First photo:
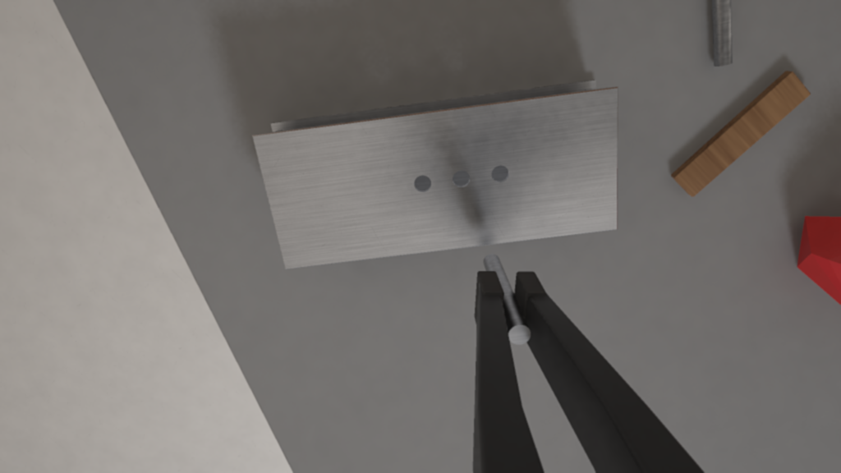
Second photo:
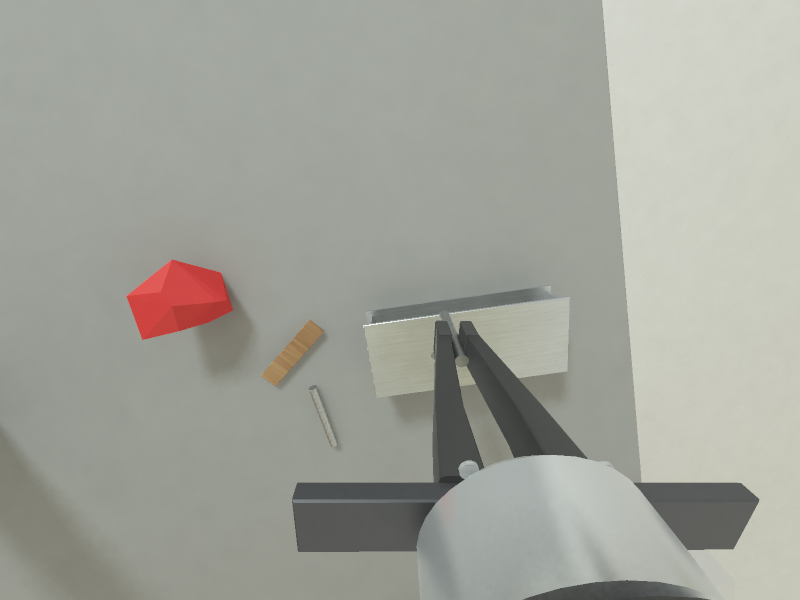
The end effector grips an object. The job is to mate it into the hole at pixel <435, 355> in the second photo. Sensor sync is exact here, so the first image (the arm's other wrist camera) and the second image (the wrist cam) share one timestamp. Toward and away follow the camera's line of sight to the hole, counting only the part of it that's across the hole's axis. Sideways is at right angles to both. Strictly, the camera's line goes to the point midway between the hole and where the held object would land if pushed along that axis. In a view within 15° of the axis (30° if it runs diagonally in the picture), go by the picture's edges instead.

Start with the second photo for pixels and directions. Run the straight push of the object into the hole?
Not yet. Move the object 15.9 mm to the left and 32.8 mm further from the camera. Then guide it straight in.
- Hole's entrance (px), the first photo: (500, 174)
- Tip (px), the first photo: (491, 261)
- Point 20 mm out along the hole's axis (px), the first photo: (507, 187)
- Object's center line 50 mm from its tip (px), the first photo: (512, 317)
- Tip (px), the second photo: (444, 314)
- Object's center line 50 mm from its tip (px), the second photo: (457, 350)
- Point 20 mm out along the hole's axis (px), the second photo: (440, 369)
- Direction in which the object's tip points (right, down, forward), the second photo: [-0.02, -0.34, 0.94]
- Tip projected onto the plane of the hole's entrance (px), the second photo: (441, 310)
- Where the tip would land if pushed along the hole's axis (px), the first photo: (488, 252)
